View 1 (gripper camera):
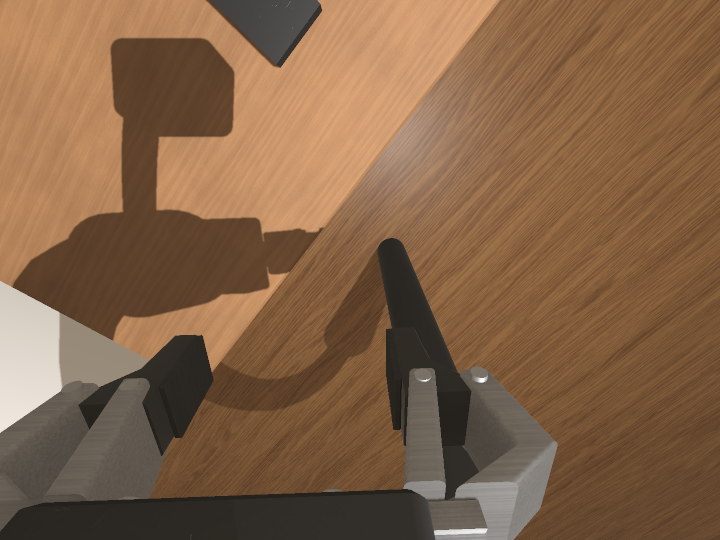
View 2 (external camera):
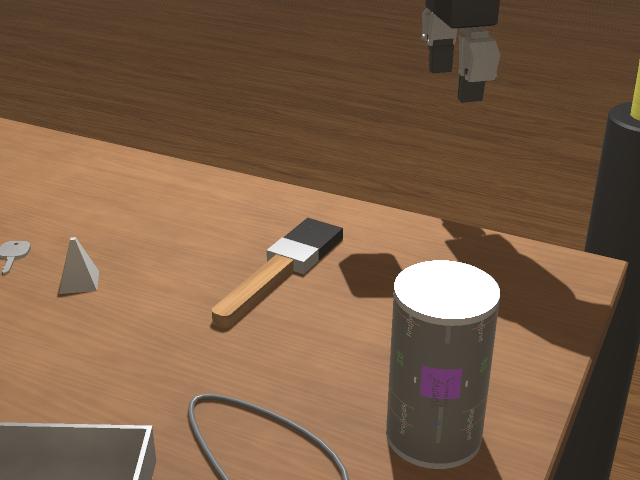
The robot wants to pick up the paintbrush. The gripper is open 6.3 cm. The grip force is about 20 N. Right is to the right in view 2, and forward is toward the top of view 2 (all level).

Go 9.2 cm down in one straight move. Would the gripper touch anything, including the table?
No.
